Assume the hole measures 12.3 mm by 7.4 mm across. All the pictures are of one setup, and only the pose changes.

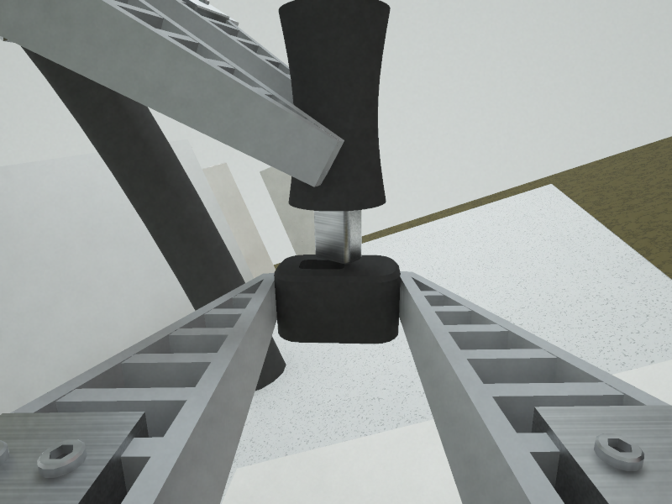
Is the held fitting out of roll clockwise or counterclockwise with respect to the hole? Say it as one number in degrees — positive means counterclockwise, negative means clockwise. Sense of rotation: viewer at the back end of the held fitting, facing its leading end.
-35

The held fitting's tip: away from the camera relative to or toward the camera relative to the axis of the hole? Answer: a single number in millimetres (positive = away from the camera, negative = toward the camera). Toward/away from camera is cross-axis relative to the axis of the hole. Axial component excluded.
-0.3

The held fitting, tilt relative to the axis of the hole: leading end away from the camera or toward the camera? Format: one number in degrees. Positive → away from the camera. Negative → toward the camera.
0

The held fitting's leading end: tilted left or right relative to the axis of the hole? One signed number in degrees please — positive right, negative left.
0
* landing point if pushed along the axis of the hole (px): (338, 264)

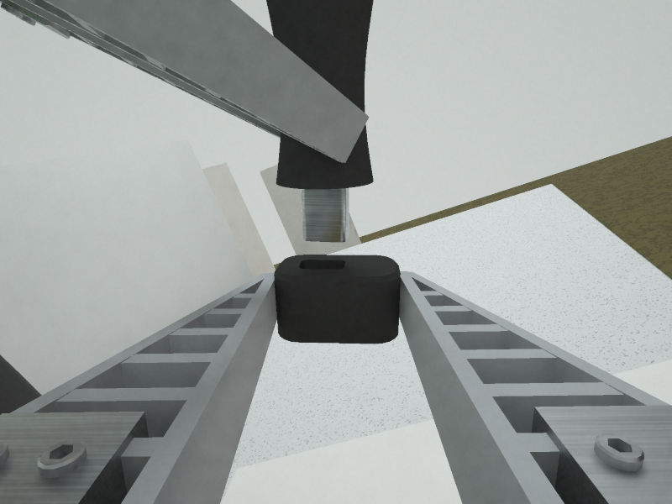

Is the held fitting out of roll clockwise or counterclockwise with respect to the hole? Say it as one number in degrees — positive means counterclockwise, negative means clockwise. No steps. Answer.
-8

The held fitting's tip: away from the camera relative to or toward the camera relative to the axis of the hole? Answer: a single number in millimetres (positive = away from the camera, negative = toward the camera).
+1.5

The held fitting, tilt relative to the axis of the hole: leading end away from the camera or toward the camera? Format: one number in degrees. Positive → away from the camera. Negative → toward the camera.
0

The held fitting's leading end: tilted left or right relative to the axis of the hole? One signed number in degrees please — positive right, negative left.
0
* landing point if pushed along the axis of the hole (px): (327, 262)

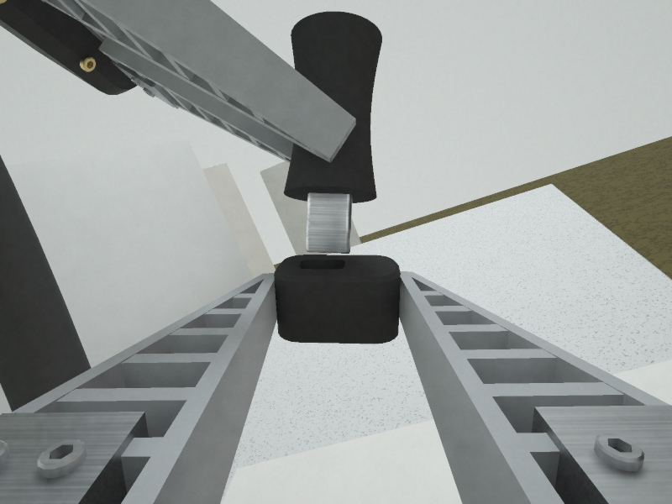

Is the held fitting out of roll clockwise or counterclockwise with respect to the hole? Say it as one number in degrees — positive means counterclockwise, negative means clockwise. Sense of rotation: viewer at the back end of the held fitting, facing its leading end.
+2

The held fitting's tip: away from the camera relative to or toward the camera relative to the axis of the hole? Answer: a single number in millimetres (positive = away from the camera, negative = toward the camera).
-0.4

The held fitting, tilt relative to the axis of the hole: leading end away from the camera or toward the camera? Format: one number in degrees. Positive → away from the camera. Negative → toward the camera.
-21

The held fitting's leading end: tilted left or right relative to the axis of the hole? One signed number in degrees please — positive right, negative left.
-4
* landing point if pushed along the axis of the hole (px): (328, 264)

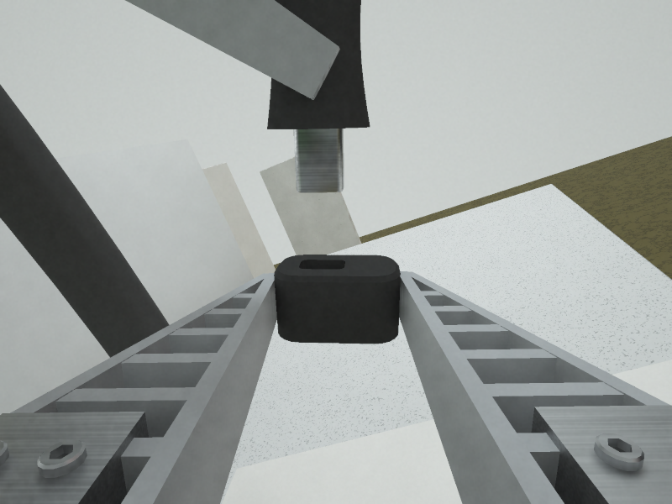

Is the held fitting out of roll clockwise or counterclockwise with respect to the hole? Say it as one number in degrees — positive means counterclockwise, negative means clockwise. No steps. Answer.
0

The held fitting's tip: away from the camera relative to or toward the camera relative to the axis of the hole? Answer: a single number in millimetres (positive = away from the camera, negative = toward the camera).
0.0

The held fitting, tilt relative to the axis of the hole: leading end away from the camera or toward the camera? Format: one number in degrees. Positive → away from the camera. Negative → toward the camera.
0

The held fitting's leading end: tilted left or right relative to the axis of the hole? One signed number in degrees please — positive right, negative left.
0
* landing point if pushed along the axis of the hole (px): (322, 264)

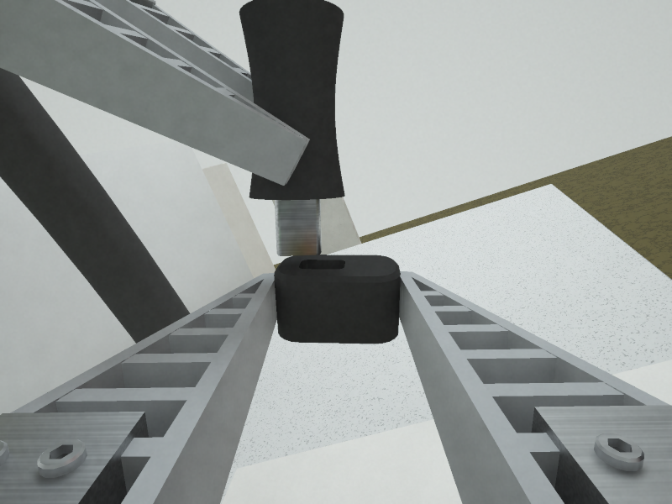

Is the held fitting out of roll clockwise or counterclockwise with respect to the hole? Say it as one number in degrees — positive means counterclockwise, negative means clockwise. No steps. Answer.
+9

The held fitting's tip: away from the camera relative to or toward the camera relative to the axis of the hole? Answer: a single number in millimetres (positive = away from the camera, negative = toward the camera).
+1.1

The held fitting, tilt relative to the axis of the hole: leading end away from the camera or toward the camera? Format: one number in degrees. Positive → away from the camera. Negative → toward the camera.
-6

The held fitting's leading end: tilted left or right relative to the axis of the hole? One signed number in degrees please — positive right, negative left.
-1
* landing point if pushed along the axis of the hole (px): (299, 263)

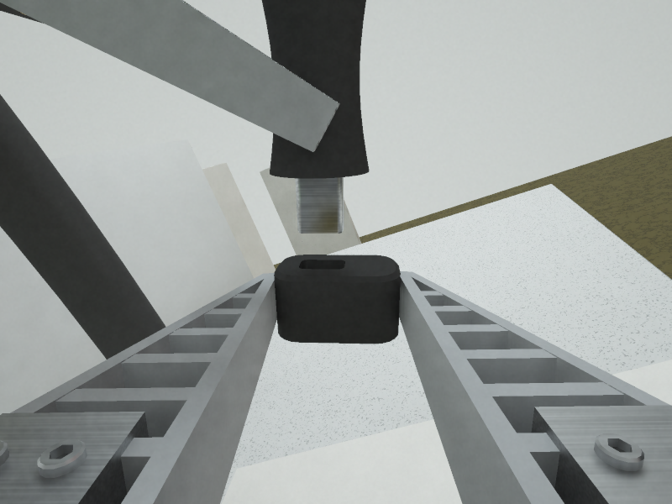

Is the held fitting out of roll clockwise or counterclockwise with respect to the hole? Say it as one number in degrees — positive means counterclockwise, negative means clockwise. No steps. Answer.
0

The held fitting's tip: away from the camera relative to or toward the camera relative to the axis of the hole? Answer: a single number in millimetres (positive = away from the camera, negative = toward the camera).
0.0

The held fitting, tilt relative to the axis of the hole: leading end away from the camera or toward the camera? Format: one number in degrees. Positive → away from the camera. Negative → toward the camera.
0

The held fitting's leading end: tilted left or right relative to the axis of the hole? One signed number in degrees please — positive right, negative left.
0
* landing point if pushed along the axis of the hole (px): (322, 264)

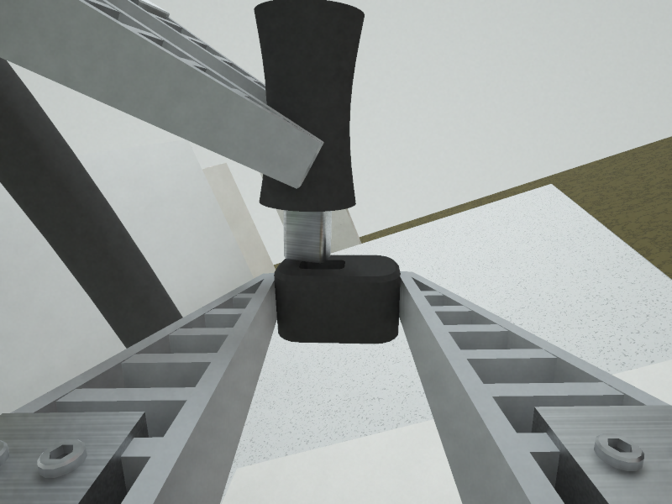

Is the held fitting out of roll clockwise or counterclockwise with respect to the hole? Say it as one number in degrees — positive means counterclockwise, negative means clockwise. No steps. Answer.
-13

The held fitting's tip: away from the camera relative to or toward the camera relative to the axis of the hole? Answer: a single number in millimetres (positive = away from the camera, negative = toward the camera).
+0.8

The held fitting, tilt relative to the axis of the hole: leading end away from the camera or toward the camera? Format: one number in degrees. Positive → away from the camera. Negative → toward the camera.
0

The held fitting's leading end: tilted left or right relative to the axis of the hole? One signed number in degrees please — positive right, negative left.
-3
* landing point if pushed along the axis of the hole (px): (307, 263)

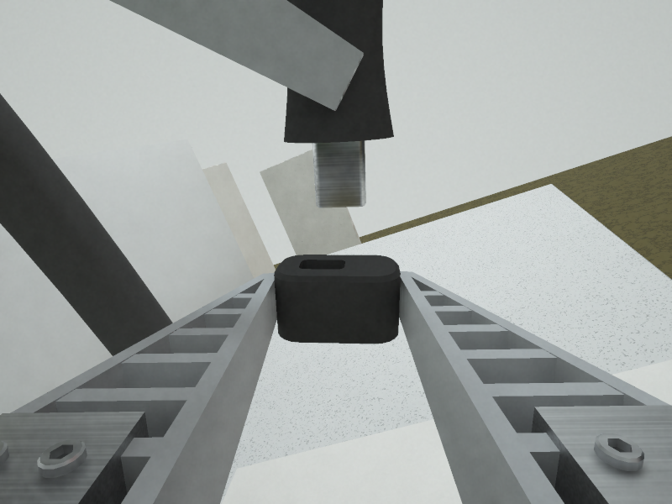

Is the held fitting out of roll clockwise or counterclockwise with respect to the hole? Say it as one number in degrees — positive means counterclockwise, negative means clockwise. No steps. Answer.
0

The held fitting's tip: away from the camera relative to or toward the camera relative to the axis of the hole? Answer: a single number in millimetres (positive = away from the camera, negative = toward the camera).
-7.4

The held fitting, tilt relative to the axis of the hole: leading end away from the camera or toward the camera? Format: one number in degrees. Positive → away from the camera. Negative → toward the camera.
+1

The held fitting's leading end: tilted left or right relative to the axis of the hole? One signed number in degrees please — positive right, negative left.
+2
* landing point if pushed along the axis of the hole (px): (342, 273)
